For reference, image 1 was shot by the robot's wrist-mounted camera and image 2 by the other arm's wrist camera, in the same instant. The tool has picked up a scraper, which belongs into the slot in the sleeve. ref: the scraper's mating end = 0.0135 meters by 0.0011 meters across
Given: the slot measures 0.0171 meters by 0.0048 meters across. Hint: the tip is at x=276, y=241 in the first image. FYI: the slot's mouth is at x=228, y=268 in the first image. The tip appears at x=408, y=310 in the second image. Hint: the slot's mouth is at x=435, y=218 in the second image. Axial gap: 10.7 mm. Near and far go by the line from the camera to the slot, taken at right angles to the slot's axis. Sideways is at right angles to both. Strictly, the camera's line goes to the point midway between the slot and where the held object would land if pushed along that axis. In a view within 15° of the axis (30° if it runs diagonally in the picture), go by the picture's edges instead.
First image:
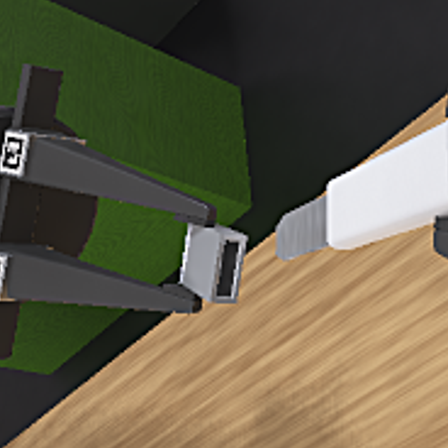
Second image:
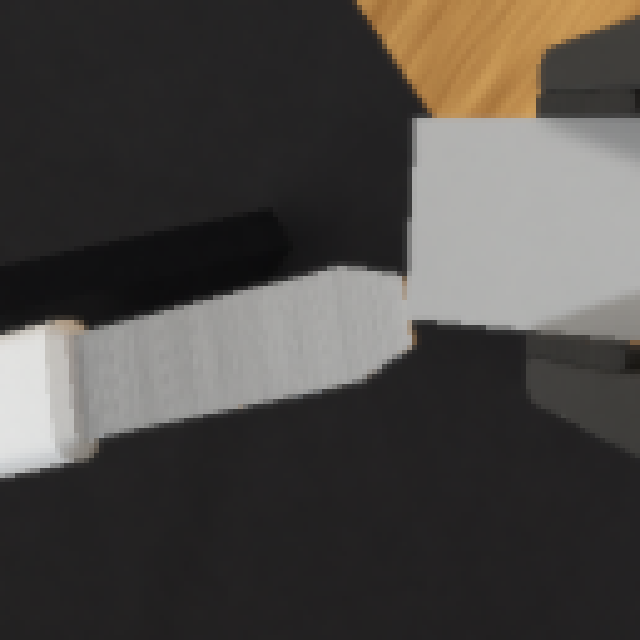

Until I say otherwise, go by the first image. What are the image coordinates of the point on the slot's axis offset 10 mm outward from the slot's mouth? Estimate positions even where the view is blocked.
x=239, y=274
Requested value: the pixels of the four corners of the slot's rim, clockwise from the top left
x=225, y=240, x=240, y=241, x=231, y=297, x=217, y=296
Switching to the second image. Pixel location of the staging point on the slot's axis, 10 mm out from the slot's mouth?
x=362, y=214
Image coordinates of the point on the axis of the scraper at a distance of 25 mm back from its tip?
x=237, y=350
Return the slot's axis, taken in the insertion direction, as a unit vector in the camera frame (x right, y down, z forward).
[0.80, -0.01, -0.59]
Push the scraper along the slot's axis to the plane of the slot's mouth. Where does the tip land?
x=485, y=317
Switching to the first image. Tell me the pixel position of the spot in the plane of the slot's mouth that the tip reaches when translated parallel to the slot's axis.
x=264, y=236
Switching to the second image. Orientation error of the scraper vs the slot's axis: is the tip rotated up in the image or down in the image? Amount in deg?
15° up
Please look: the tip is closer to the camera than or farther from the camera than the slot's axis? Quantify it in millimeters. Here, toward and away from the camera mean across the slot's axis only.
10 mm farther
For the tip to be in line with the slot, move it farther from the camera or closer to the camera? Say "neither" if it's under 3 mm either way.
closer
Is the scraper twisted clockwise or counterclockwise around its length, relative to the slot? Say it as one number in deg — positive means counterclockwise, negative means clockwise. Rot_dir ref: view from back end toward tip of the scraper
2
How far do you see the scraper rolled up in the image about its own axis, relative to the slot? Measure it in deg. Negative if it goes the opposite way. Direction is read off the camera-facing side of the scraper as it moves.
2
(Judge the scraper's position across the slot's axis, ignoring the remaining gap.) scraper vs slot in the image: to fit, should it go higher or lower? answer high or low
high
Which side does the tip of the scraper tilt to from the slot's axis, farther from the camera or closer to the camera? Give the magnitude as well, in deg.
4° farther
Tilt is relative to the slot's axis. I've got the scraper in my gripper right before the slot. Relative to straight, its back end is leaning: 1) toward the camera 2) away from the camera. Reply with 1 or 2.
1
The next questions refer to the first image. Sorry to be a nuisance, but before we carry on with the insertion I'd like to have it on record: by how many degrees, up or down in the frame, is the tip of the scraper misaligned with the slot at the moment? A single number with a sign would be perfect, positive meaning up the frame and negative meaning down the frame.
-13°
